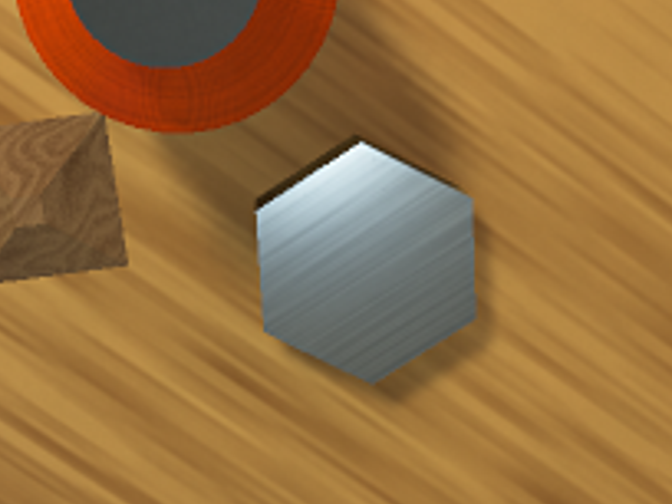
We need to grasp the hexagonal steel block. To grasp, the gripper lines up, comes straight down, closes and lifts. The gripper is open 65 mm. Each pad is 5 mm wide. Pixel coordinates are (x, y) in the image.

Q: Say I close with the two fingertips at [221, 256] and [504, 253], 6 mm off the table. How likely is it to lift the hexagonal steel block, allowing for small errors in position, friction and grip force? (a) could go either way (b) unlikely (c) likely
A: c
